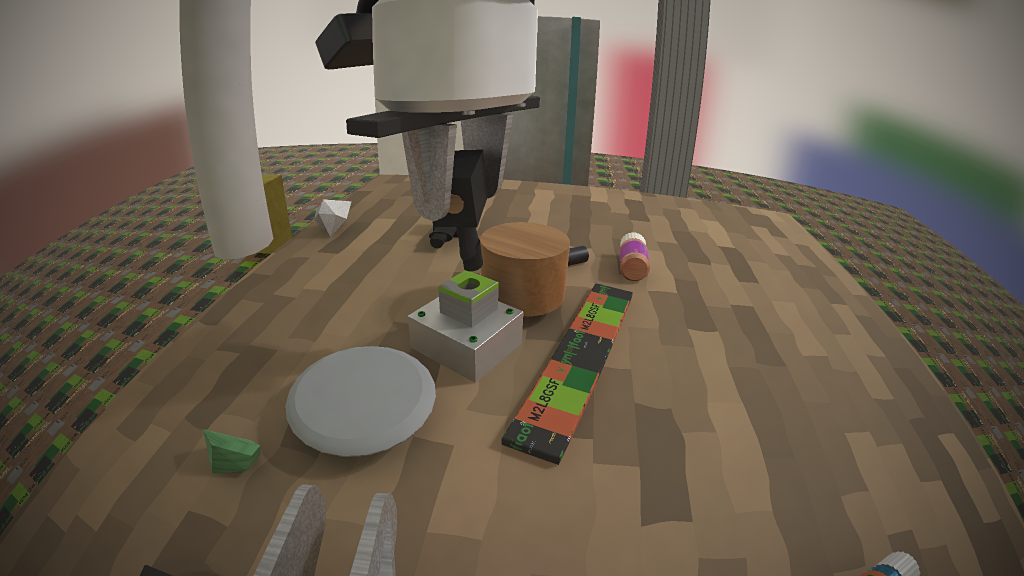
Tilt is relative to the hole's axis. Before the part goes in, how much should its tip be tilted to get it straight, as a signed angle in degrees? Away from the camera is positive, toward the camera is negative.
-11°
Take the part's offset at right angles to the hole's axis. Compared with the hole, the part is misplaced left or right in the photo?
Right
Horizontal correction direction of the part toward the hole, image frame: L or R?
L
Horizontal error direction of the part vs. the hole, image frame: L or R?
R
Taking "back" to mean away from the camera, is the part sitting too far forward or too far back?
too far forward
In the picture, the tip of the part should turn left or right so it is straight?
left
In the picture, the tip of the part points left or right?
right
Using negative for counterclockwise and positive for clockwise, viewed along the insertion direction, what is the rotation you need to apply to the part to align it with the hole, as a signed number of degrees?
+27°
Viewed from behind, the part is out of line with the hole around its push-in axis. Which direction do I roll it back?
Clockwise
